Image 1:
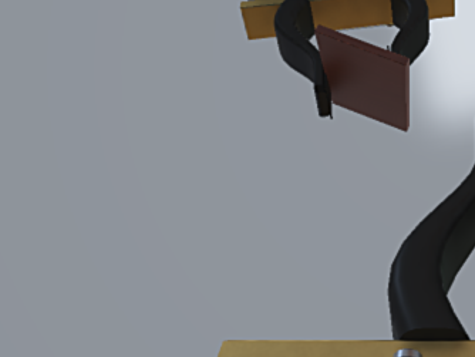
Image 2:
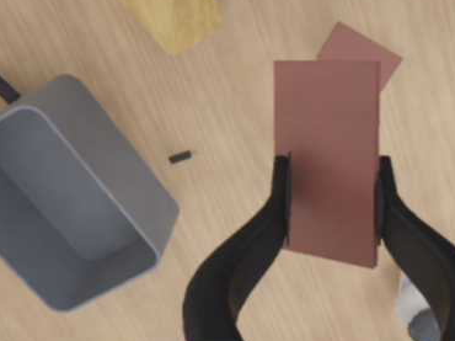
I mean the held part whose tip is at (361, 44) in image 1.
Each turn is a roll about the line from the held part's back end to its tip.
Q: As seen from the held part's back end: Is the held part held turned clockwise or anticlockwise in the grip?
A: anticlockwise

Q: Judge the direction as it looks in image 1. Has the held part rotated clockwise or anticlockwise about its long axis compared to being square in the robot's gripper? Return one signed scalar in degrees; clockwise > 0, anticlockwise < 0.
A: +32
